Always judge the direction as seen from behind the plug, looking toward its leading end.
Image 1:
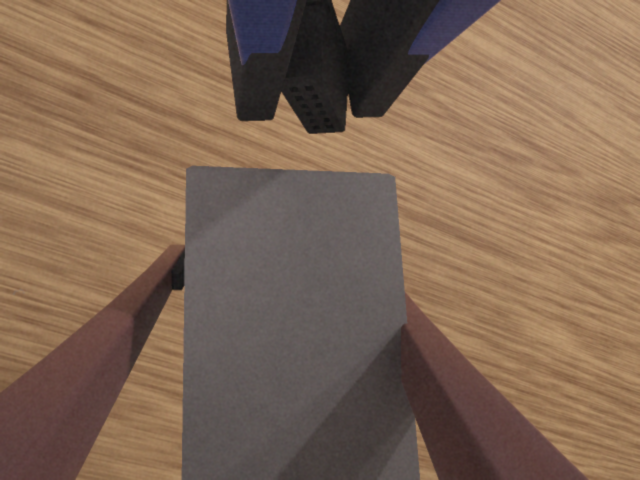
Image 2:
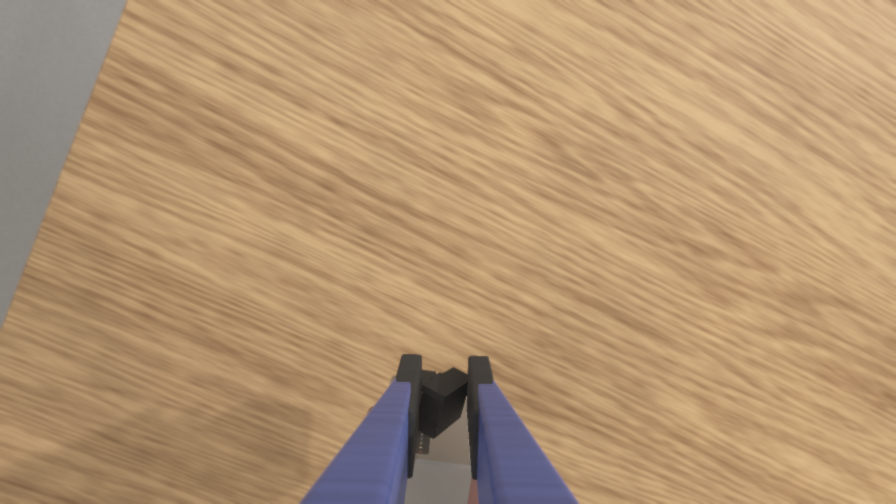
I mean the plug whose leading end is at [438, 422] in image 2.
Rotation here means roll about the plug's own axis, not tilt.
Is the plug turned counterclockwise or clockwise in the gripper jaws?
Clockwise
